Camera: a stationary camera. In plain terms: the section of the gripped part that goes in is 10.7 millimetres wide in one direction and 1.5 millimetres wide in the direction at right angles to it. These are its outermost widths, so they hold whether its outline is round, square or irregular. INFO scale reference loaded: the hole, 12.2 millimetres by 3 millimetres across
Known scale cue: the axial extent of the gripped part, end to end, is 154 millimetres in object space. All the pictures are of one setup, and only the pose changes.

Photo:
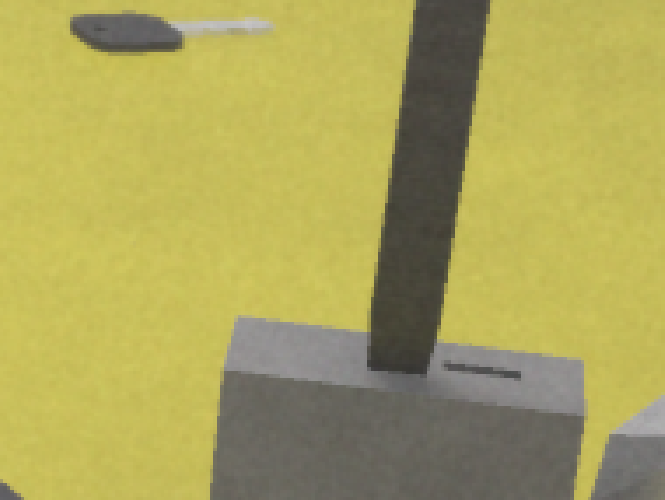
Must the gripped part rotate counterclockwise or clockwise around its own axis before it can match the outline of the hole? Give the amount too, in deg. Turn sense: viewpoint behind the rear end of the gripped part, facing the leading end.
6 deg clockwise
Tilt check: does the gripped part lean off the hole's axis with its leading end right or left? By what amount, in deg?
1 deg left
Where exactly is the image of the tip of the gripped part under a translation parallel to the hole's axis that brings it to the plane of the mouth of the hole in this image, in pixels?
[396, 374]

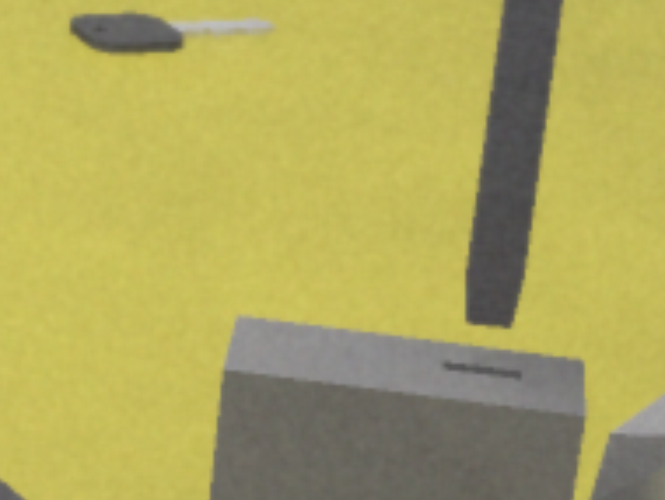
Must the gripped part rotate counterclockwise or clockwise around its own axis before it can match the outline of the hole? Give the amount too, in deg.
38 deg clockwise
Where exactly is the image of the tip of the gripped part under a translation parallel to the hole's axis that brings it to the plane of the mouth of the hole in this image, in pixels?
[483, 356]

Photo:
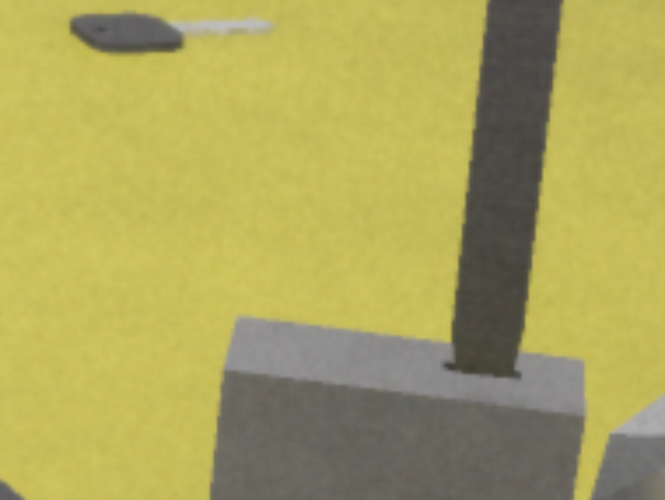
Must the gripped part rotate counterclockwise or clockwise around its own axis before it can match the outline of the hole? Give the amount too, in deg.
1 deg counterclockwise
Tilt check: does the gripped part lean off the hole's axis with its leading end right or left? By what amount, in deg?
1 deg right
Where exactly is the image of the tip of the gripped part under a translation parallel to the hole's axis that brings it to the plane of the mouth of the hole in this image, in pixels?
[479, 397]

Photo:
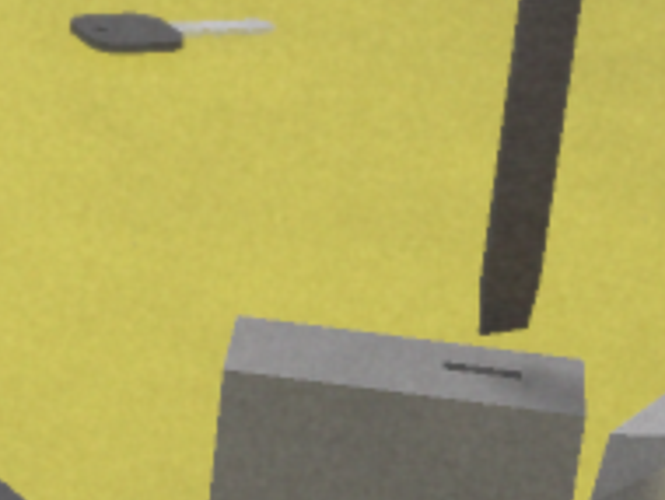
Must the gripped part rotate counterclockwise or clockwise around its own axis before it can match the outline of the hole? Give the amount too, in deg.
38 deg clockwise
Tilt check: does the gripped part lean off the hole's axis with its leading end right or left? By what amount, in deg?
0 deg
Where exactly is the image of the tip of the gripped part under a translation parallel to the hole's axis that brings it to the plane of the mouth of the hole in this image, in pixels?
[498, 367]

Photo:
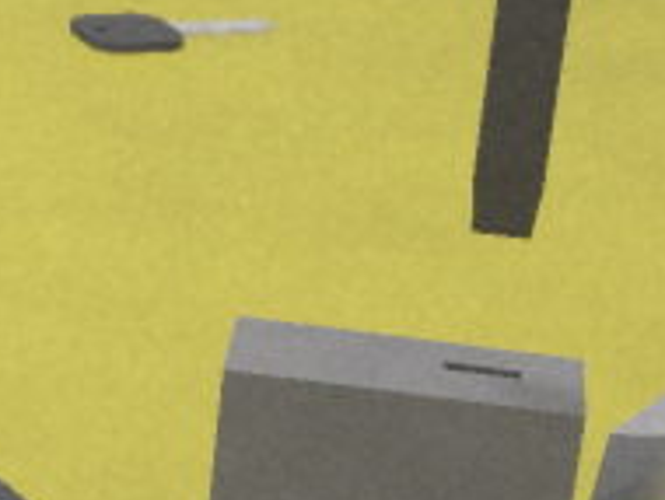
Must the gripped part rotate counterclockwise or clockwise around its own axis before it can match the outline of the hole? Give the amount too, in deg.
0 deg
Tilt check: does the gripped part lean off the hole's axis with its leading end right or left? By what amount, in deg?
0 deg
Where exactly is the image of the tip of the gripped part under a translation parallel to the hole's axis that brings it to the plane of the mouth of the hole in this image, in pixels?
[481, 370]

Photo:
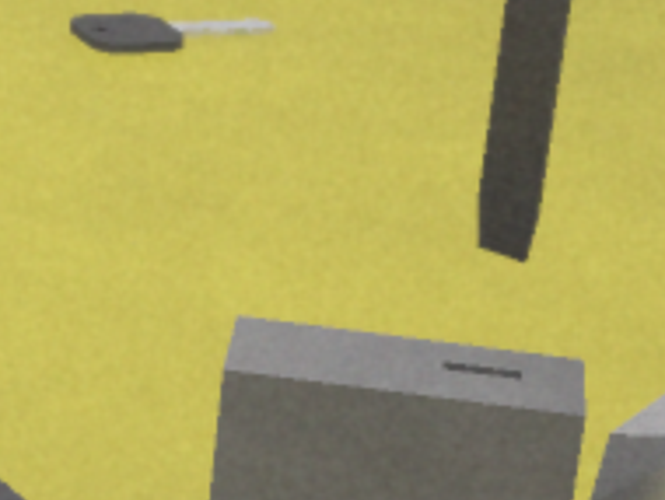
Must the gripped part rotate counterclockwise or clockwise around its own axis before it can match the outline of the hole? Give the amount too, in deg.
31 deg counterclockwise
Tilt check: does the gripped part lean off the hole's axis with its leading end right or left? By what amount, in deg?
0 deg
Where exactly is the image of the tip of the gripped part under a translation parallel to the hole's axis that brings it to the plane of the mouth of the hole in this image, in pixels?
[493, 315]

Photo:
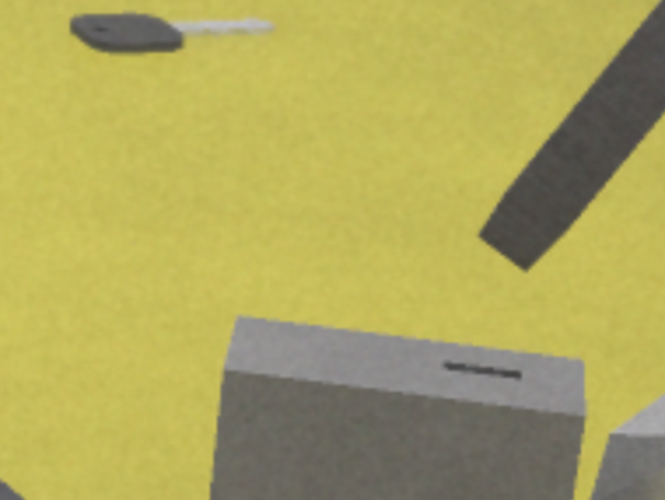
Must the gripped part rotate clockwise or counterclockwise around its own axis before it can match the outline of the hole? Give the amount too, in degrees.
0 deg
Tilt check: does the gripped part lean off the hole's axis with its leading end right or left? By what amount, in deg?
31 deg left
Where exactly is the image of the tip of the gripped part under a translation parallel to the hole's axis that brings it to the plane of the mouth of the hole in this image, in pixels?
[481, 395]

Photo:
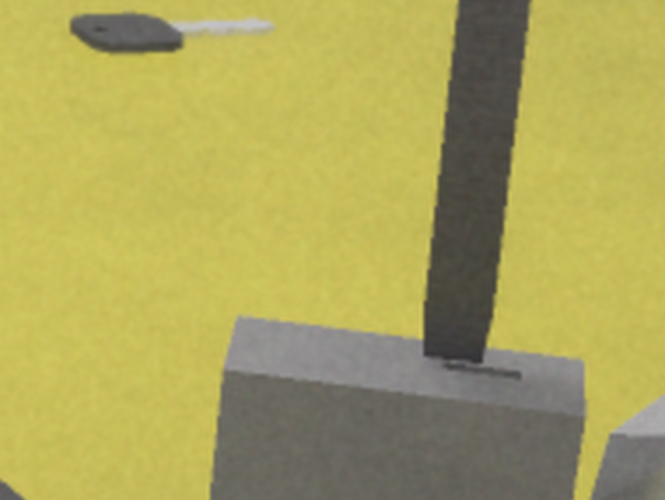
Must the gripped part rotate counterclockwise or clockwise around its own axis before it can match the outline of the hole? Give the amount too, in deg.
2 deg counterclockwise
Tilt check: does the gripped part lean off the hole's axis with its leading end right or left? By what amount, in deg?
1 deg right
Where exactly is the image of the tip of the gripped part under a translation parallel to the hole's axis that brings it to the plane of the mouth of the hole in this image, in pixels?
[452, 362]
